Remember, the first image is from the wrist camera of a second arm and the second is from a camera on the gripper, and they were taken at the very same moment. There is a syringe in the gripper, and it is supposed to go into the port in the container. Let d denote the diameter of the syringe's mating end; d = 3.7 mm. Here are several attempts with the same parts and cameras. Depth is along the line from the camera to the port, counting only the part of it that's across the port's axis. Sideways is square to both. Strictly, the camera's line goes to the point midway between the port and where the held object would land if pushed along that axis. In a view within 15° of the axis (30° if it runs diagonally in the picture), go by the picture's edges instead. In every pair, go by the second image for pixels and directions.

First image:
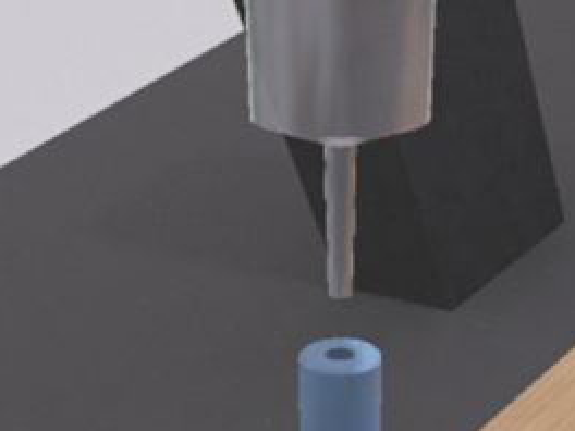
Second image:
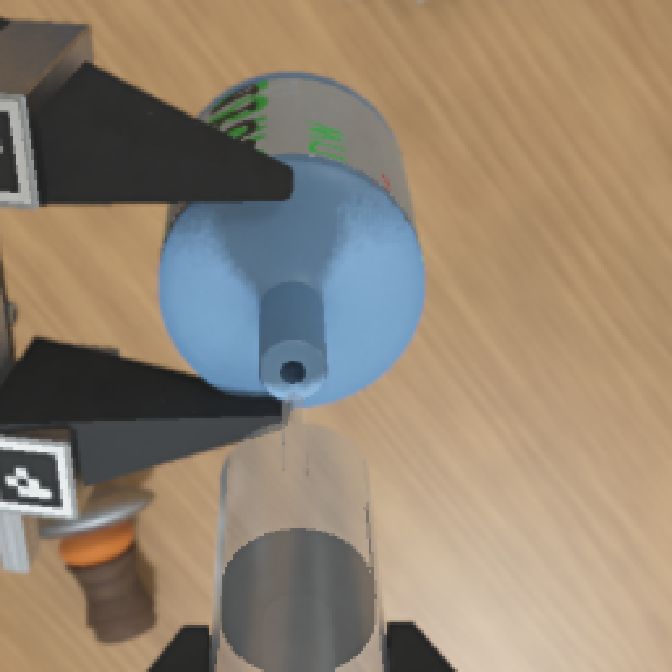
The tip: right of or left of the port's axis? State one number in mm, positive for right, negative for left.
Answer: 0
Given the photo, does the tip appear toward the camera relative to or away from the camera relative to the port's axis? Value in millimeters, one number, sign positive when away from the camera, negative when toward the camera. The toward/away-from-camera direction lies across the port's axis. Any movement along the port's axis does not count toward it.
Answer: 0
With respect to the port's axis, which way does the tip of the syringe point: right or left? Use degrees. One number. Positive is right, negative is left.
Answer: 0
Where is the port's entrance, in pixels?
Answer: (293, 372)

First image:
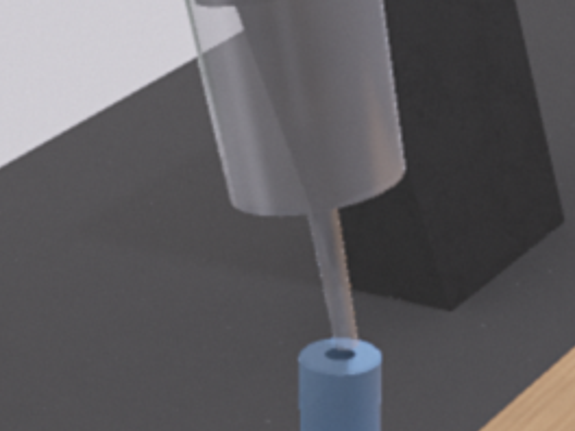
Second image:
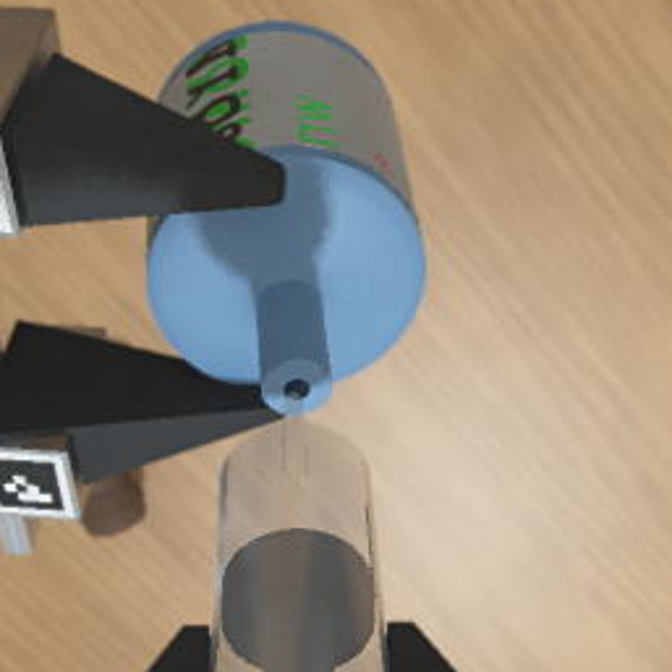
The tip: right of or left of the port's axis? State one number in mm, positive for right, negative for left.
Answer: -1
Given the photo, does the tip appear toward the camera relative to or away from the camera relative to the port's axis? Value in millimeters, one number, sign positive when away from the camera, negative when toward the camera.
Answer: 1
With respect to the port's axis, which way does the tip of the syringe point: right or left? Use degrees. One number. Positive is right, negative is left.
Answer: 2
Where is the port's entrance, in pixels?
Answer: (297, 389)

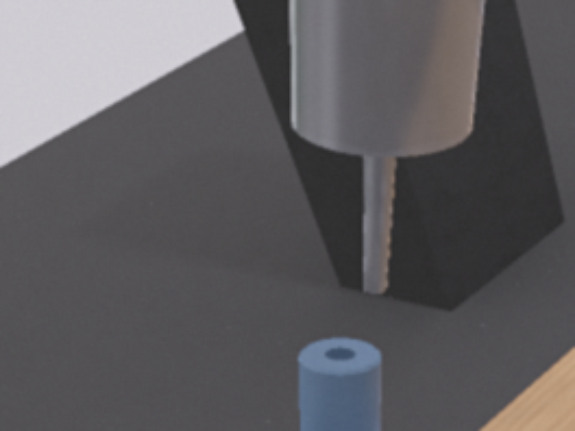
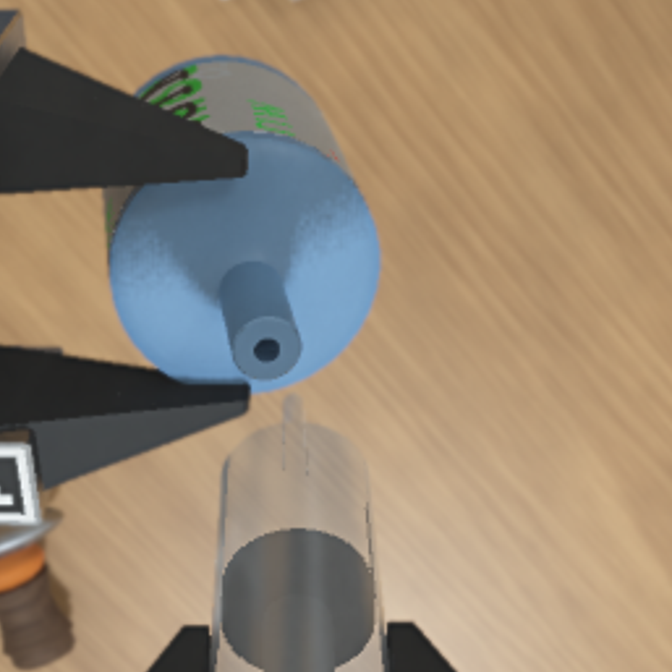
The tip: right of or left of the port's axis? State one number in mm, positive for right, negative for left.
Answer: 2
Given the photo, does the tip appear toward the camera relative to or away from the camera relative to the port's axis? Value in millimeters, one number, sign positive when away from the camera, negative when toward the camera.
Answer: 5
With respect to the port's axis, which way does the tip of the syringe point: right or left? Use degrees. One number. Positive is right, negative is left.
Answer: 8
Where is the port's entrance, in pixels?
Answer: (267, 350)

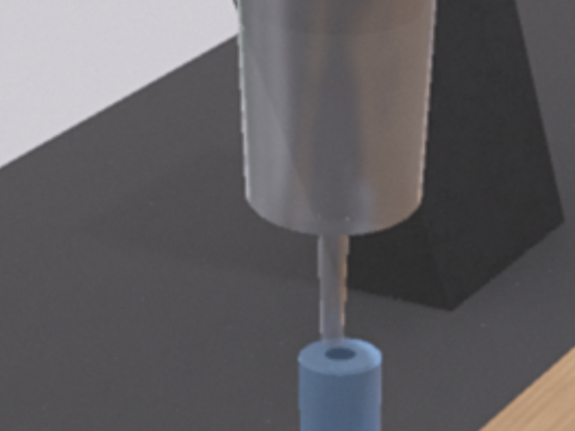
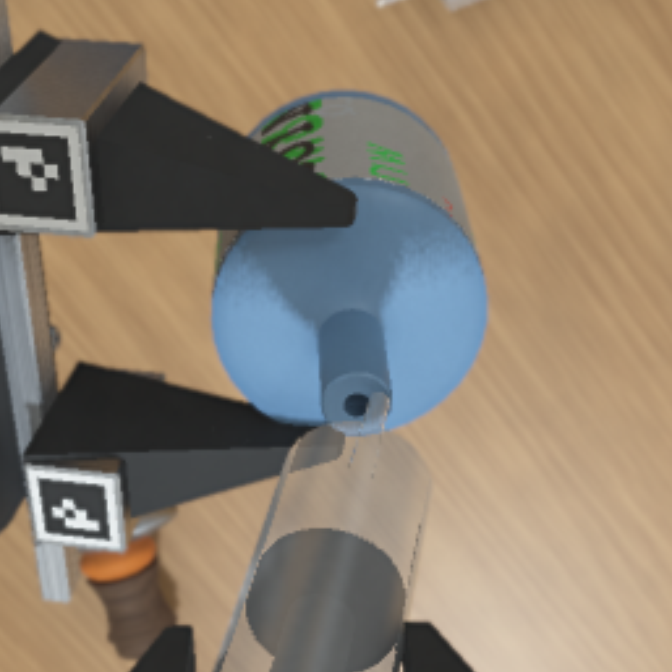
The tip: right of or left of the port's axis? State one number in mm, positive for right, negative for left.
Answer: 3
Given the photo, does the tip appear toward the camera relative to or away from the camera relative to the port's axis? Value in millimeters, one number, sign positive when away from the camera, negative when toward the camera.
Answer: -1
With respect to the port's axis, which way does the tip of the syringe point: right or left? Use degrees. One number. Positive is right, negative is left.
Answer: 12
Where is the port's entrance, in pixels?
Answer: (356, 405)

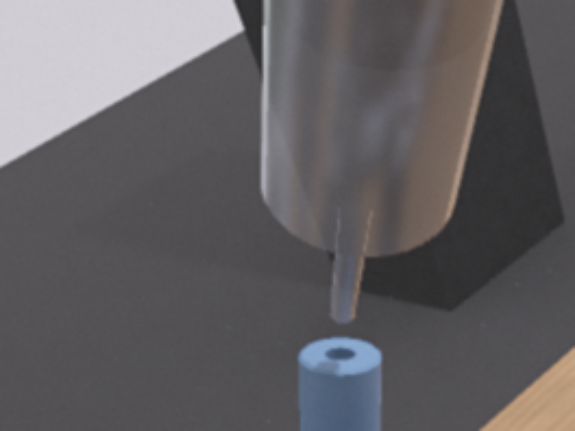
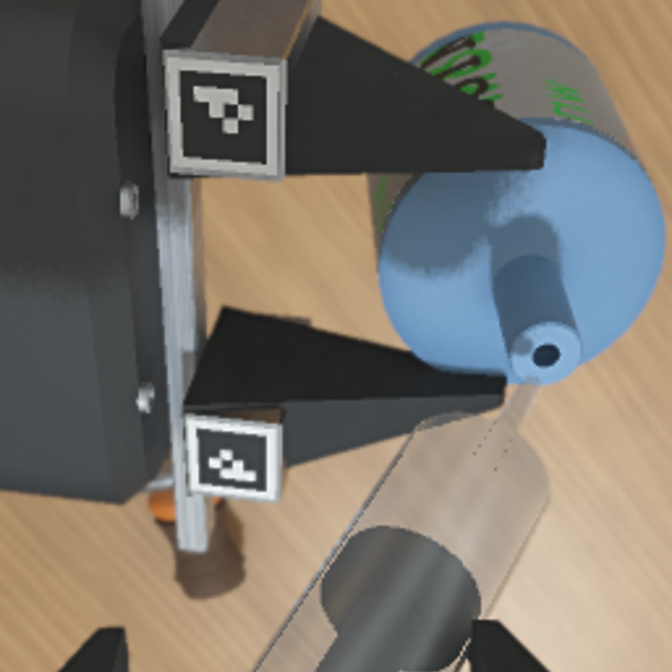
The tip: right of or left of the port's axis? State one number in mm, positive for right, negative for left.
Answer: -3
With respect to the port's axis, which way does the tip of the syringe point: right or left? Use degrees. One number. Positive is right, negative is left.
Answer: 28
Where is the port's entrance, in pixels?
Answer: (546, 355)

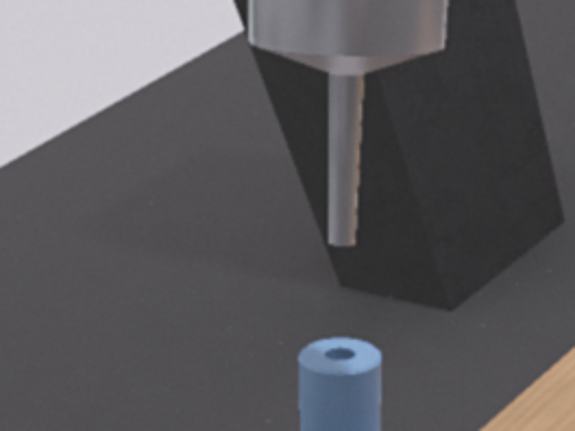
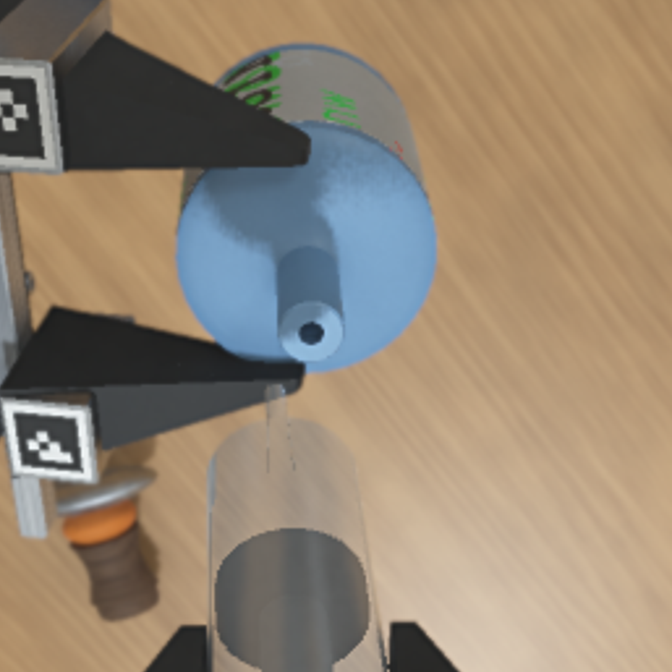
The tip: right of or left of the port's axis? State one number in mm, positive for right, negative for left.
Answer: -6
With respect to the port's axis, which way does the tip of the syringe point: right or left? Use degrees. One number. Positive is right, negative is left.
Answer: -2
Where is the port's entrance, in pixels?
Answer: (311, 333)
